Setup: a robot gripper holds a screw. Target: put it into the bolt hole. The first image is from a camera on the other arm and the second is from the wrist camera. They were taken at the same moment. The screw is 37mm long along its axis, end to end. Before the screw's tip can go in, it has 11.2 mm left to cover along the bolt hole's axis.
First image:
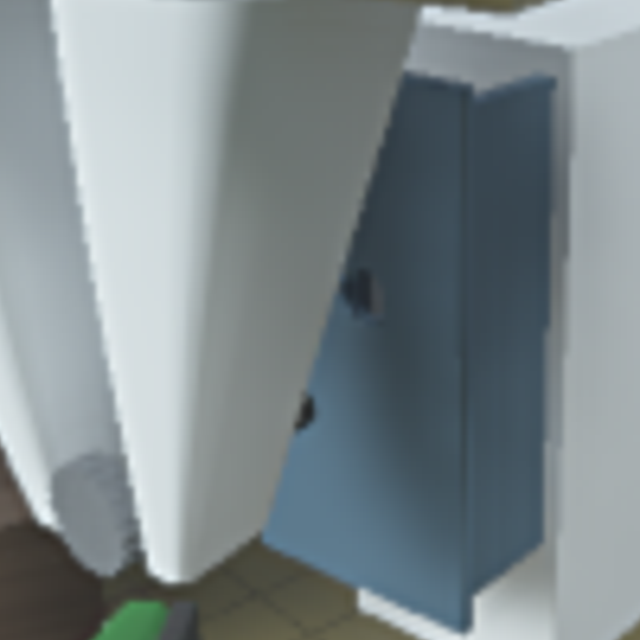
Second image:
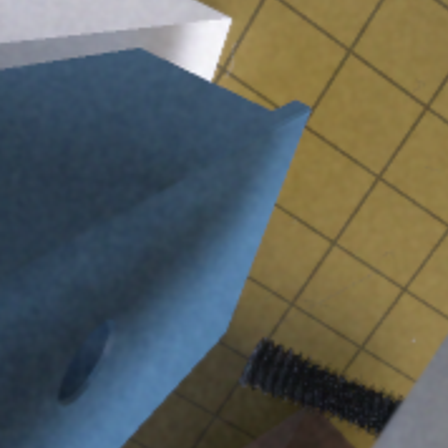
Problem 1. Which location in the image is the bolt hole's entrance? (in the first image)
(361, 297)
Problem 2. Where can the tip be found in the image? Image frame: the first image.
(301, 405)
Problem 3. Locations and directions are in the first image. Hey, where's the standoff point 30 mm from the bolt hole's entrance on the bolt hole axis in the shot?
(198, 376)
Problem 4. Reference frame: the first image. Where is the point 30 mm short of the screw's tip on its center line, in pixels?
(131, 496)
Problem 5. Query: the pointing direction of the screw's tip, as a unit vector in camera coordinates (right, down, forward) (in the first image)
[0.59, -0.33, 0.74]
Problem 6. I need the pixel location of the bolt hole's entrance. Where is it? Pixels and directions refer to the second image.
(88, 362)
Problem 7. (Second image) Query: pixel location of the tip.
(252, 360)
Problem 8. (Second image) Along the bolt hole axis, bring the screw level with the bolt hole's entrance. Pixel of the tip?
(151, 318)
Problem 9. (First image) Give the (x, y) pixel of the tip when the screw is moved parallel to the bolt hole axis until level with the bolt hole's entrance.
(356, 375)
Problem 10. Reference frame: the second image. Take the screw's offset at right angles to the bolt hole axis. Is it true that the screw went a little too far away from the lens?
Yes
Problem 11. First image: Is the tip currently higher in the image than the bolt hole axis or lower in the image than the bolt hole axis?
Lower
